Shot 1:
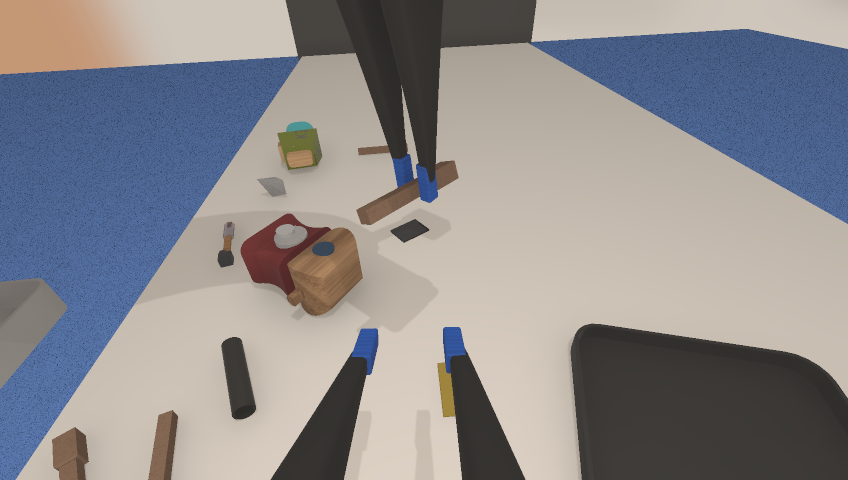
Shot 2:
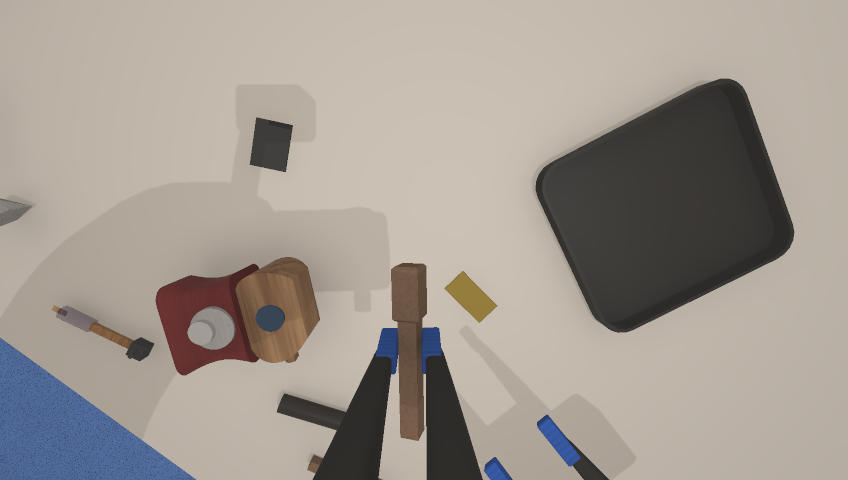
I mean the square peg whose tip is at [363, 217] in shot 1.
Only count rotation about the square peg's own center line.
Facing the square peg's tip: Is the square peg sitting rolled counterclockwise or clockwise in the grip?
Counterclockwise
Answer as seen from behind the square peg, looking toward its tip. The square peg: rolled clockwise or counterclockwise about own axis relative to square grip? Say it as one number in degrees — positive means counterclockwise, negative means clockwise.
-18.0
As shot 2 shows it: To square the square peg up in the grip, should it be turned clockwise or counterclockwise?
Counterclockwise
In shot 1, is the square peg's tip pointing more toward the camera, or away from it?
Toward
